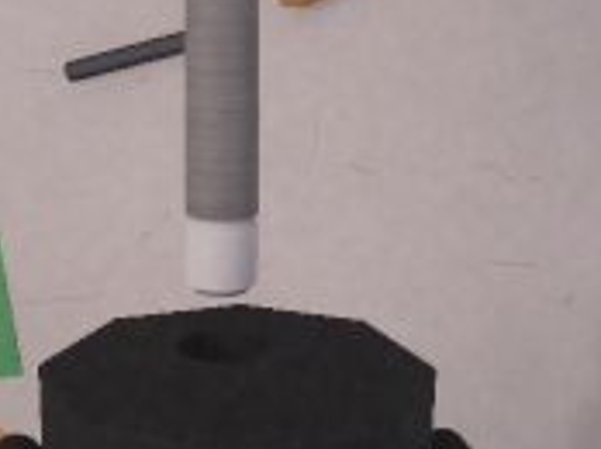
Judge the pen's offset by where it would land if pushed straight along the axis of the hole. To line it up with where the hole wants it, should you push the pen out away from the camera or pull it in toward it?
Pull in

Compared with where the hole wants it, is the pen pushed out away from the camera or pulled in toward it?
Pushed out
